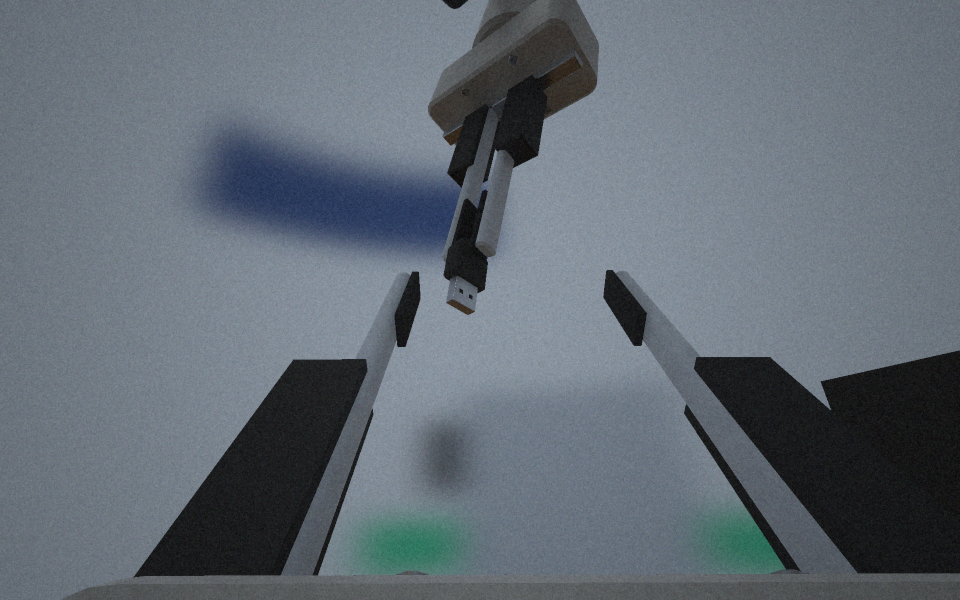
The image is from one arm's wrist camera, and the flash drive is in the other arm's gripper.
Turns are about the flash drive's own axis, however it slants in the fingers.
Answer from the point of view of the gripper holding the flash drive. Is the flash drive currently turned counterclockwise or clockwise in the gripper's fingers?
Clockwise
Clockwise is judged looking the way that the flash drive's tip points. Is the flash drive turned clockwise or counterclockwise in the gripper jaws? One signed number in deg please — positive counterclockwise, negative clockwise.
-7
